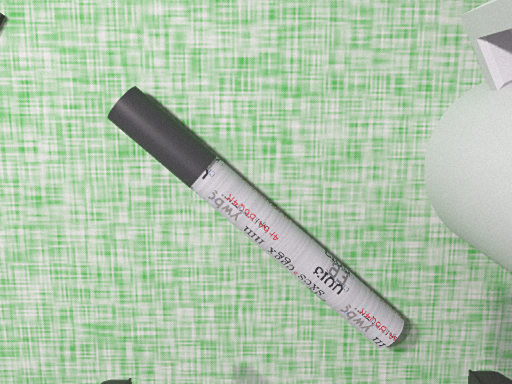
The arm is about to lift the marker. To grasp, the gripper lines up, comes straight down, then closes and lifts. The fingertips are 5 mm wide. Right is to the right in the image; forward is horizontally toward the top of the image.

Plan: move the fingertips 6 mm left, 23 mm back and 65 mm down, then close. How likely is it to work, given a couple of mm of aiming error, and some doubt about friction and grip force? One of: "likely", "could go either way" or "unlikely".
unlikely

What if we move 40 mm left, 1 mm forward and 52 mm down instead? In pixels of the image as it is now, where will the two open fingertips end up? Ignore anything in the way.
[61, 306] and [306, 300]
